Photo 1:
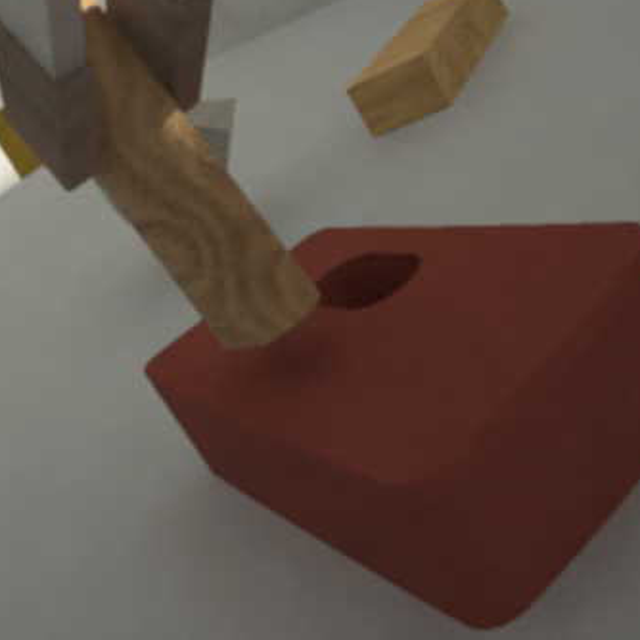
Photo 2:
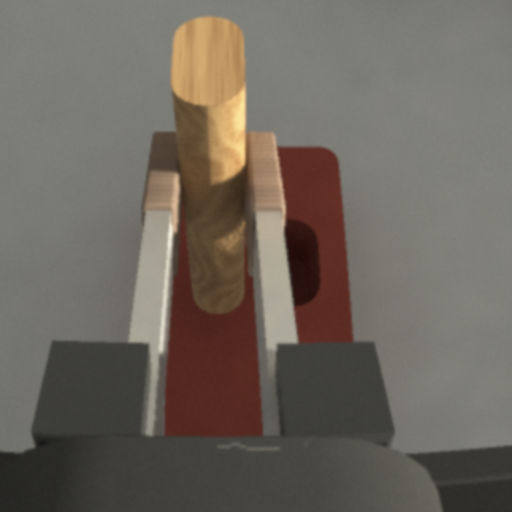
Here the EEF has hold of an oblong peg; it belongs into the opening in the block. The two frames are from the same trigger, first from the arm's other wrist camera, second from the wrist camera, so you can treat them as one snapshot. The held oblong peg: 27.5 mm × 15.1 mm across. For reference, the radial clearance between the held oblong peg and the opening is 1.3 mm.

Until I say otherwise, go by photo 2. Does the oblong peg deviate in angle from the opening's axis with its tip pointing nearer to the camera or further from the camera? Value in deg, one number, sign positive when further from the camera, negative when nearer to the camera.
-9
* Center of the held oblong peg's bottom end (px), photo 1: (270, 321)
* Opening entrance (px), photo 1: (361, 279)
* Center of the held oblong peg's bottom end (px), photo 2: (218, 273)
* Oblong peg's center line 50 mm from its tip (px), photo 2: (213, 167)

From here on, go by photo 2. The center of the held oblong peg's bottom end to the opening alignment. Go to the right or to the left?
Right

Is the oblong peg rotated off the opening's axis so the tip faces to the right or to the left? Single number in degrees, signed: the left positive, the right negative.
-3

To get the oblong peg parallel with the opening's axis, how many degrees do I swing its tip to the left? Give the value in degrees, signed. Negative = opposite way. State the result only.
3
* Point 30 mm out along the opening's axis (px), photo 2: (302, 219)
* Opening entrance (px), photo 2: (291, 261)
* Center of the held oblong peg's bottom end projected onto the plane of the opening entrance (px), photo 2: (218, 283)

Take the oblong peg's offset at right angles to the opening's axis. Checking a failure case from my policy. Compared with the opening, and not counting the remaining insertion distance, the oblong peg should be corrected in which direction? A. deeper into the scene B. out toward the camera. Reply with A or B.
A

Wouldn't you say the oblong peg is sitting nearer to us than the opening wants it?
Yes
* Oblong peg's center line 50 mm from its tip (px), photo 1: (98, 96)
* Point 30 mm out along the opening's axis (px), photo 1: (285, 151)
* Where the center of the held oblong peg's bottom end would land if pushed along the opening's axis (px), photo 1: (293, 358)

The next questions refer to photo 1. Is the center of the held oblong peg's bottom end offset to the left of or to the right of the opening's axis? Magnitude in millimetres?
Left, 18.4 mm

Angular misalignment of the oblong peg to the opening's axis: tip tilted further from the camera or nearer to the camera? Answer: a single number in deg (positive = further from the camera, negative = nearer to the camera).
-8

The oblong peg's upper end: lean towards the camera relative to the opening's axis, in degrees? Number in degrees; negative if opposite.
-8

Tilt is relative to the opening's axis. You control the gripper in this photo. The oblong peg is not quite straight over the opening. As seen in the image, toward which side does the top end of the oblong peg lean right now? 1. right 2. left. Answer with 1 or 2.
2

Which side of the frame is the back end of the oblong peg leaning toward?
Left
